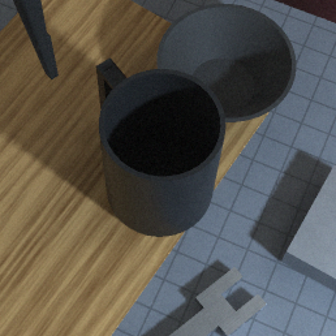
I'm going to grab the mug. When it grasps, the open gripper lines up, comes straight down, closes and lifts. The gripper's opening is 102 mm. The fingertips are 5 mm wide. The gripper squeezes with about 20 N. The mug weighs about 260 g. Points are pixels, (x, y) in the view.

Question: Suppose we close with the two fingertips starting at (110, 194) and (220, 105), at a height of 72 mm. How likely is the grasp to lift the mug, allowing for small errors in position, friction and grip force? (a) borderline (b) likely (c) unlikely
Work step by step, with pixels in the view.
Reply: Way in: clear.
The fingers overlap it by 32 mm from their tips.
Width at the pads: 81 mm
Once gripped, the pads press on it head-on.
Weight: about 260 g
Center of mass: (155, 155), 11 mm horizontally from the middle of where it's gripped
The pads can hold that.
Answer: b
